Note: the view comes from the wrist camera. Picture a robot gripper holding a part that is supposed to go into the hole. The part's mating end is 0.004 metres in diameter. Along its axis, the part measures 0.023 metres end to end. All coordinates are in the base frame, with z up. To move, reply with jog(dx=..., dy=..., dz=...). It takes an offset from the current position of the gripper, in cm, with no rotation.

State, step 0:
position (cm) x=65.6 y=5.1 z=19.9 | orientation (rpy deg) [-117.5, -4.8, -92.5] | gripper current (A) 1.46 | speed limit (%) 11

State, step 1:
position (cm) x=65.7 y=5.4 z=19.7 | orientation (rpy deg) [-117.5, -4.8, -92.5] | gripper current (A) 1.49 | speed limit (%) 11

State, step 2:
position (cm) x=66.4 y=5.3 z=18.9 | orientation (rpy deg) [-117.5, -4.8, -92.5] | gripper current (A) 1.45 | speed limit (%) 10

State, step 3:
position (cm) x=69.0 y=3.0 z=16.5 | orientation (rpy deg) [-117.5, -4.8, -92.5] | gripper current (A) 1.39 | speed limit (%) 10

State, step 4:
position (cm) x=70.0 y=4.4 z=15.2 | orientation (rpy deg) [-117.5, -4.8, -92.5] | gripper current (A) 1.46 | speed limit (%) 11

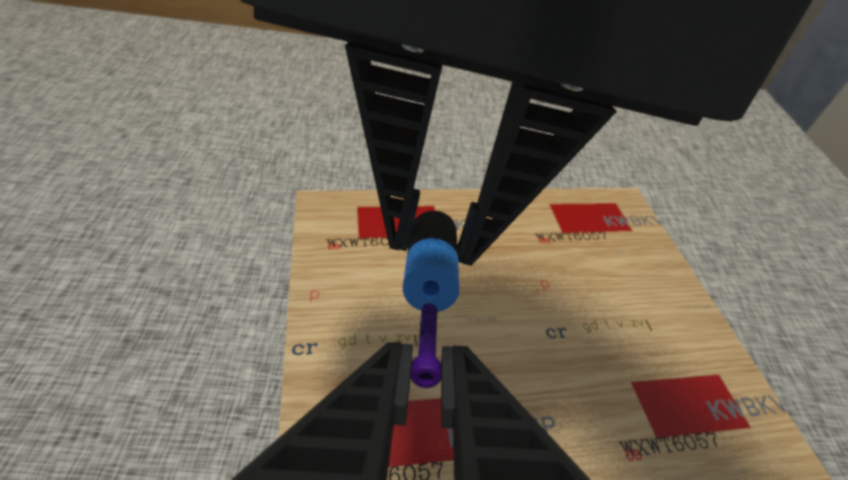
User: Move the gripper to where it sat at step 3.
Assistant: jog(dx=-1.0, dy=-1.4, dz=1.3)
